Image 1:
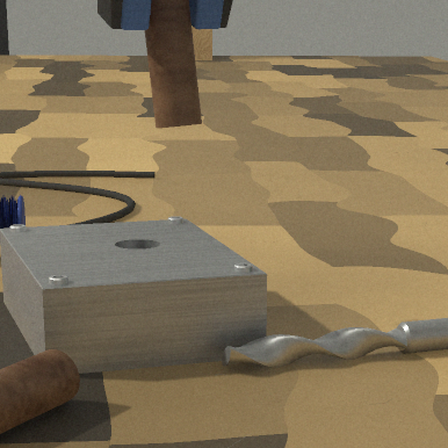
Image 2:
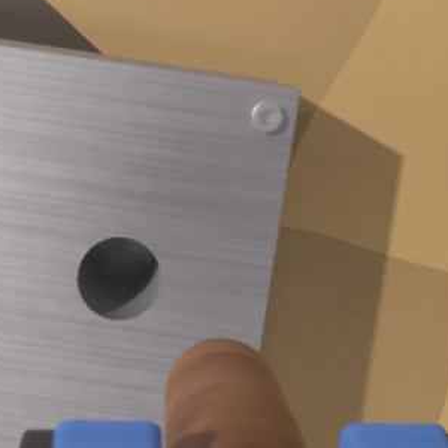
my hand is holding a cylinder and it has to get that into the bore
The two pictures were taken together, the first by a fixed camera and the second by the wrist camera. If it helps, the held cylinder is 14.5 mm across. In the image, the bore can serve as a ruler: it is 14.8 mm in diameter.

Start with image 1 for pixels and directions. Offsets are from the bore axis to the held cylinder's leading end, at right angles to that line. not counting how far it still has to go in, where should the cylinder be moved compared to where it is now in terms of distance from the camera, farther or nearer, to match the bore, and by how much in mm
nearer, 2.2 mm
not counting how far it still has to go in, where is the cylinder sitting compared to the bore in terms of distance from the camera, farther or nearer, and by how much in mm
farther, 2.2 mm
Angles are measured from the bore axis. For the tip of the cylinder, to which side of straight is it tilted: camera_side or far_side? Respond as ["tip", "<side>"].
["tip", "camera_side"]
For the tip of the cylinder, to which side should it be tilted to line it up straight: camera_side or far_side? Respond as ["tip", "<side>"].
["tip", "far_side"]
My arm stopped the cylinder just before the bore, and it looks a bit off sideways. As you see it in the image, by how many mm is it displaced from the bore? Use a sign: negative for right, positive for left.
-13.6 mm
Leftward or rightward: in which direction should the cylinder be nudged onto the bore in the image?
Leftward
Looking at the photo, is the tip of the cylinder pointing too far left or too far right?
It's pointing too far right.
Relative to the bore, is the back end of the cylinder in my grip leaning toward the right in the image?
No
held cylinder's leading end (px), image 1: (179, 126)
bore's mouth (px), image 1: (137, 244)
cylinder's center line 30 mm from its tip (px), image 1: (167, 26)
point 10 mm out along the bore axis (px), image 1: (137, 213)
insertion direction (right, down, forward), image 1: [-0.01, 0.94, 0.34]
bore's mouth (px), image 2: (119, 278)
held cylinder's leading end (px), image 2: (221, 396)
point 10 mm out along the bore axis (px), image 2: (118, 298)
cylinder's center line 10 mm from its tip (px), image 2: (228, 426)
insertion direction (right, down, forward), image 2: [-0.01, -0.02, 1.00]
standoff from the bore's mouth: 36.8 mm
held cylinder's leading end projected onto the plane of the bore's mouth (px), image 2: (195, 296)
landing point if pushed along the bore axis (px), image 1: (180, 242)
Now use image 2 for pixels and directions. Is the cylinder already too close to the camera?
No
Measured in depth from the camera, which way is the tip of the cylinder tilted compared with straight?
Away from the camera
